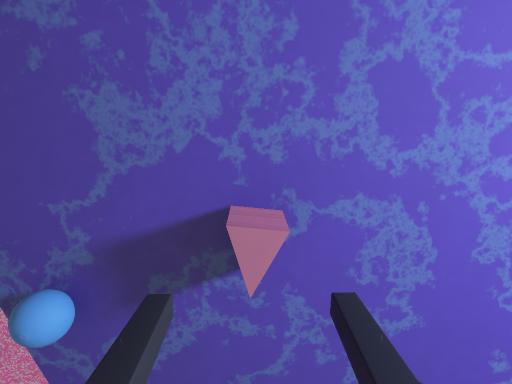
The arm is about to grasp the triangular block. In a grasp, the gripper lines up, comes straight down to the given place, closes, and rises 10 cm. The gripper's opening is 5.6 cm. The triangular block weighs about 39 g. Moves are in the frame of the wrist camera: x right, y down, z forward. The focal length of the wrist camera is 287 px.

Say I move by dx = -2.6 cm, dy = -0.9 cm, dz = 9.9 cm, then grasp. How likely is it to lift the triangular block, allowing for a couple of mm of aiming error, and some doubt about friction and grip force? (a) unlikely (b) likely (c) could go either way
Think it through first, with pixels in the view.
Open fingertips: [176, 235] and [256, 235]
Their height above the table: 2.3 cm
Way in: a finger hits the triangular block at [270, 254].
Answer: a
